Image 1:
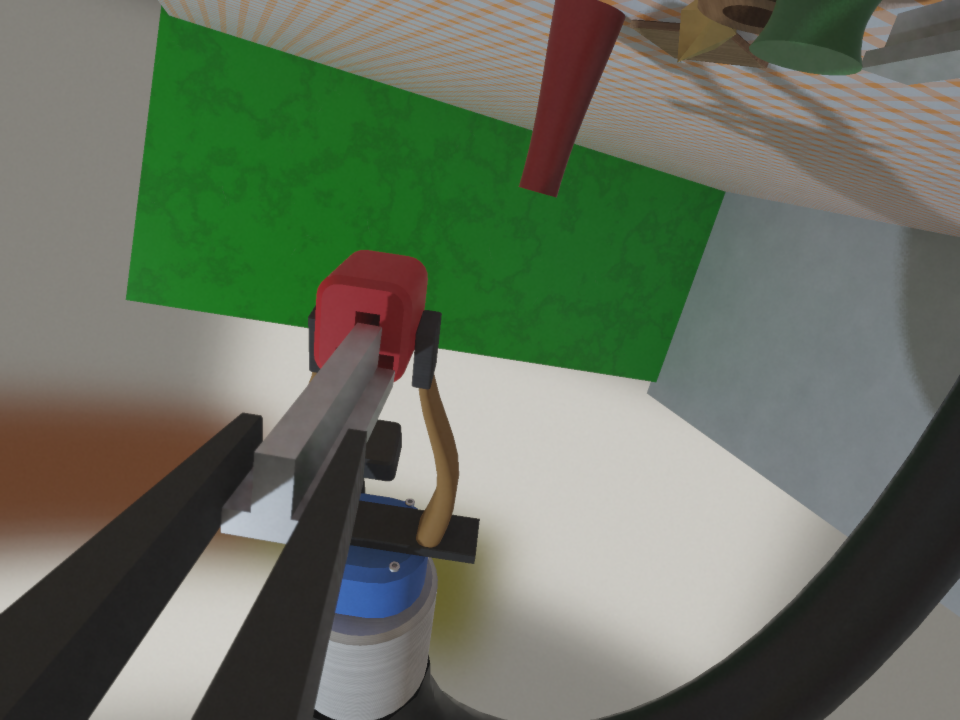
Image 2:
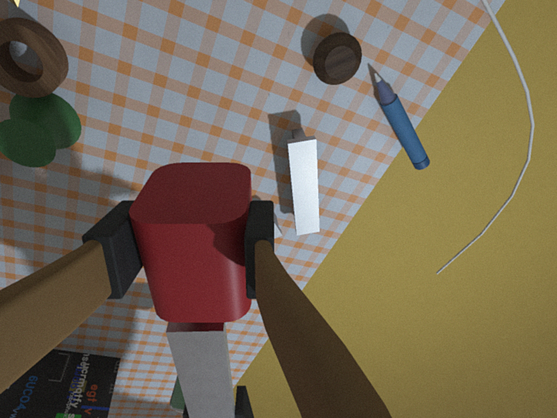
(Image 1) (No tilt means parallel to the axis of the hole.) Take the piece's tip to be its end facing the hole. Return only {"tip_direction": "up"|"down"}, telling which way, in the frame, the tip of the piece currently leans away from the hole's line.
{"tip_direction": "down"}
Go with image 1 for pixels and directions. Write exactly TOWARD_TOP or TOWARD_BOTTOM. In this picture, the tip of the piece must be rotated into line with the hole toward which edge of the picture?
TOWARD_TOP
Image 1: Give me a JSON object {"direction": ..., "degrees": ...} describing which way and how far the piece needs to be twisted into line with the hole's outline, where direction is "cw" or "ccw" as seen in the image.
{"direction": "ccw", "degrees": 1.6}
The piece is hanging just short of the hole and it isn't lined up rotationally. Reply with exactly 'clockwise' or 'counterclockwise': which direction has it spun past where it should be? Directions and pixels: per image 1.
clockwise
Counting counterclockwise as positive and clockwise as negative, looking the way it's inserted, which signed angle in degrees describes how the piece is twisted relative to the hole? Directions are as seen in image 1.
-1.6°
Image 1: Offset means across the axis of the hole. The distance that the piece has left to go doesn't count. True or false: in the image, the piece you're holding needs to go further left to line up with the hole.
True
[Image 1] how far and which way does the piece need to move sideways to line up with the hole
2 mm left
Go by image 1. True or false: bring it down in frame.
False
